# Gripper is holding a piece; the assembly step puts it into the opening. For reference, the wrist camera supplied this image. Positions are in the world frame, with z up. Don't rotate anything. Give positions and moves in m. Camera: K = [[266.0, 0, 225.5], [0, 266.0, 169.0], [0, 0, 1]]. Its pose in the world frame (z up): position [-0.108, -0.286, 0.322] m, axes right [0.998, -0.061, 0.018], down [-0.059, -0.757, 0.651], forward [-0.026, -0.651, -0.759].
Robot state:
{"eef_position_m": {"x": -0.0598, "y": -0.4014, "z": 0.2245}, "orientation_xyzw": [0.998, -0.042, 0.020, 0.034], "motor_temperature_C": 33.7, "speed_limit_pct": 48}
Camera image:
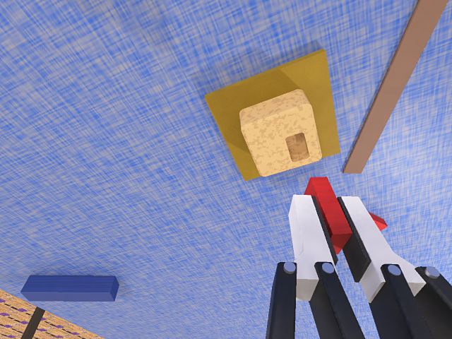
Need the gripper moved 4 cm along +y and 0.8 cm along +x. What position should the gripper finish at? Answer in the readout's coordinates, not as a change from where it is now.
{"x": -0.0518, "y": -0.3614, "z": 0.2245}
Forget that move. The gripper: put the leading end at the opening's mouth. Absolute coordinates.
{"x": -0.0593, "y": -0.4034, "z": 0.1810}
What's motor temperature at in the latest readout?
33.7 C
